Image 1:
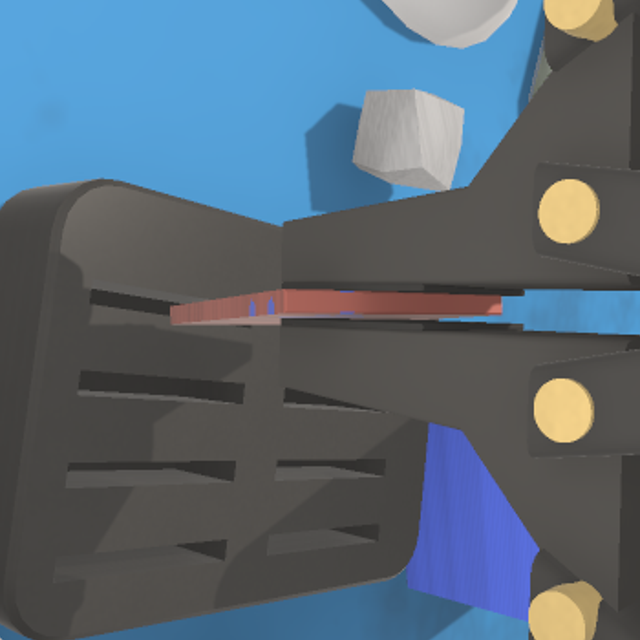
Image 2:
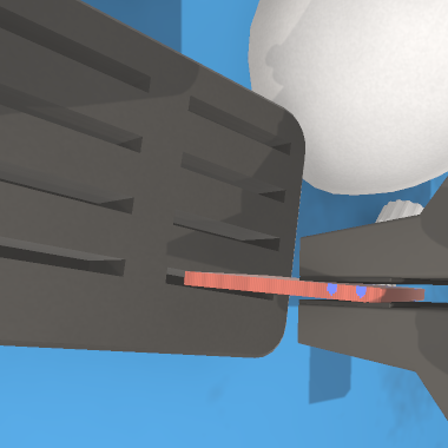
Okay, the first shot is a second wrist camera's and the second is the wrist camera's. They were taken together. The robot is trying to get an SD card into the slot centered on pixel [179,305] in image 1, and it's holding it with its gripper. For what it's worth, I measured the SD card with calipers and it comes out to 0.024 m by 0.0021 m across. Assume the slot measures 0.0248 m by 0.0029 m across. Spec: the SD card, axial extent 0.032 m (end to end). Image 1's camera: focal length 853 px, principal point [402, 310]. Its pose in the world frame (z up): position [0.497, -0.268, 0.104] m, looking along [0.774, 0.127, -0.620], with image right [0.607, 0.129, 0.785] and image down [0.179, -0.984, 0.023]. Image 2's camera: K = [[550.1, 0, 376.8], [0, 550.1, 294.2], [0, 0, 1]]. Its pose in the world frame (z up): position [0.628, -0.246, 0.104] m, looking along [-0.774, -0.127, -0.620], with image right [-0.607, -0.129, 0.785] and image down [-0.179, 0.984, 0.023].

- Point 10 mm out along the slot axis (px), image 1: [231, 307]
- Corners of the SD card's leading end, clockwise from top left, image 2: [184, 271], [265, 275], [264, 286], [183, 284]
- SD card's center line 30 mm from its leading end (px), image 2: [393, 294]
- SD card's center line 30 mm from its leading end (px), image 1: [391, 304]
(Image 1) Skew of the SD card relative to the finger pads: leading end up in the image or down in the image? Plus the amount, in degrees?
Down, 3.4 deg
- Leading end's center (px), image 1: [265, 315]
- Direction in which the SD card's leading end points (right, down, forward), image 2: [-0.94, -0.09, 0.33]
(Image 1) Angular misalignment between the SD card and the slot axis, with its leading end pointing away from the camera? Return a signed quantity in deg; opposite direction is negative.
19.3
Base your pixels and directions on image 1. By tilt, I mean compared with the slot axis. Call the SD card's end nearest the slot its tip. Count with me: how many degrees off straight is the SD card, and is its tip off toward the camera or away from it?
19.3 degrees, away from the camera.
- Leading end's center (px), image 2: [229, 279]
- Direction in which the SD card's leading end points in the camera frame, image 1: [-0.54, 0.04, 0.84]
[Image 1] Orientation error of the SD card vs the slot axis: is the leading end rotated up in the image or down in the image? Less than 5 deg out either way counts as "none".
none
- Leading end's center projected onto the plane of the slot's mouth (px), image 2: [197, 279]
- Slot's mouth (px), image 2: [225, 285]
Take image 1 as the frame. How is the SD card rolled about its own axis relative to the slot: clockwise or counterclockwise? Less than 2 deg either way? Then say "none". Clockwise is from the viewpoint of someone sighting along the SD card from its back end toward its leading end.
Counterclockwise
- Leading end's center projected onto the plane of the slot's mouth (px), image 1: [216, 314]
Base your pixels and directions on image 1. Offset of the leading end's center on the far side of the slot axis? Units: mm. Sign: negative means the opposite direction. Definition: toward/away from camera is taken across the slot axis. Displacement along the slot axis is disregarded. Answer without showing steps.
6.0
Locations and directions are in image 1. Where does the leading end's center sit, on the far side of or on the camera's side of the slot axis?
Far side
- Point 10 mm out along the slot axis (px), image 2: [258, 286]
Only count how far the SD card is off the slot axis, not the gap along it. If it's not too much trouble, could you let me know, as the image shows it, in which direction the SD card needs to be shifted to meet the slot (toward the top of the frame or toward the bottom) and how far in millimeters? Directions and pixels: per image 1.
Toward the top of the frame, 0.9 mm
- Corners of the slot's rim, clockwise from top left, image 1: [92, 279], [253, 307], [251, 328], [89, 303]
